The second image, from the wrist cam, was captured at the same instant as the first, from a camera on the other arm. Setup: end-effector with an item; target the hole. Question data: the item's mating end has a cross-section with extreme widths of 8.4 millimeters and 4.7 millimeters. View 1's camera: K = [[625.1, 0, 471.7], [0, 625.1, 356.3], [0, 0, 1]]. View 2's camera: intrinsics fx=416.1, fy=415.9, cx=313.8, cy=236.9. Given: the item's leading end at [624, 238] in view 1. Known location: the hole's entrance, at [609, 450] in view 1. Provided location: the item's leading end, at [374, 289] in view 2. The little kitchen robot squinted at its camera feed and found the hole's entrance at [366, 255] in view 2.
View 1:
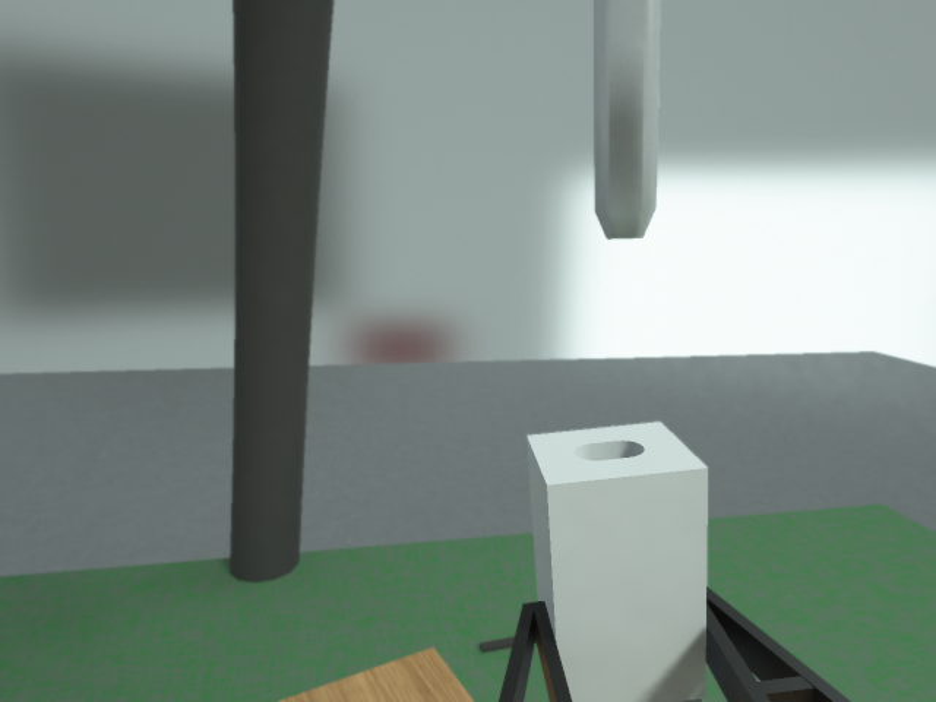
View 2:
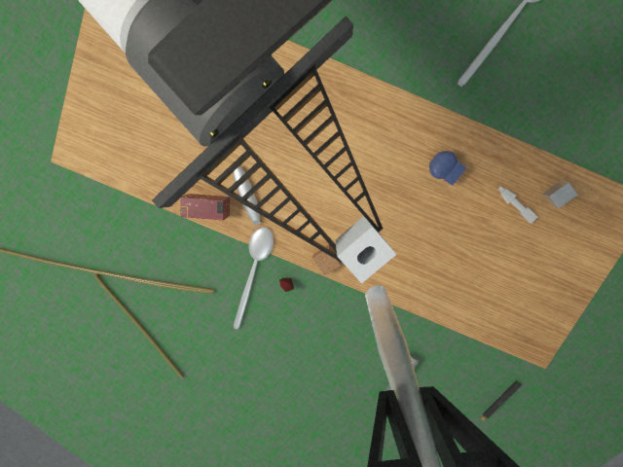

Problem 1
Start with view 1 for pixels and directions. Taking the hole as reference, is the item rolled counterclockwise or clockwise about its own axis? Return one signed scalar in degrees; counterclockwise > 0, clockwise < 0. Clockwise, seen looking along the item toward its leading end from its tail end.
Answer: -15.6

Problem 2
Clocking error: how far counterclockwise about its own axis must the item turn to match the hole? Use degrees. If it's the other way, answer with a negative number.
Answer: 15.6
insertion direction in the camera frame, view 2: [0.03, -0.17, 0.99]
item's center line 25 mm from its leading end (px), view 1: [626, 45]
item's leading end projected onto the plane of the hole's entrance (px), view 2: [367, 271]
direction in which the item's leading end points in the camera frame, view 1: [0.04, 0.98, 0.21]
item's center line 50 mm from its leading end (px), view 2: [394, 352]

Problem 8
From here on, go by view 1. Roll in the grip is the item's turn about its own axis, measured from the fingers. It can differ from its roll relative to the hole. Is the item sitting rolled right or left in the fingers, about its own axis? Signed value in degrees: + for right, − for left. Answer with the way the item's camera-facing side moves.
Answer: 22.0
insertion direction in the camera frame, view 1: [0.08, 0.96, 0.25]

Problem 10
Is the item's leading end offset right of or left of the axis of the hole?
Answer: right
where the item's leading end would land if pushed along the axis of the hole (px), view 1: [629, 431]
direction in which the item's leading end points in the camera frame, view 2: [0.03, -0.23, 0.97]
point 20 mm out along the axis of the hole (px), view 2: [371, 265]

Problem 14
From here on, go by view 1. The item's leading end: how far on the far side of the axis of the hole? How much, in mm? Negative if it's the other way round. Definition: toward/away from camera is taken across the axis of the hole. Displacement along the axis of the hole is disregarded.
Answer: 7.1

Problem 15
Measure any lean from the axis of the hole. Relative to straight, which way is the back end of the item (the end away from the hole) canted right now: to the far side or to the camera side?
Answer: Far side

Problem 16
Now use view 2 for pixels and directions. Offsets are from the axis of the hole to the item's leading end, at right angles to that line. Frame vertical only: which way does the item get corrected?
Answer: Toward the top

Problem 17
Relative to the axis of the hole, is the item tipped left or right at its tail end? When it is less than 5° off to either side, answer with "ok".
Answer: ok

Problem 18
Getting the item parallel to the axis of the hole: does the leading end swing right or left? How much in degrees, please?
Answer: left, 0.3°
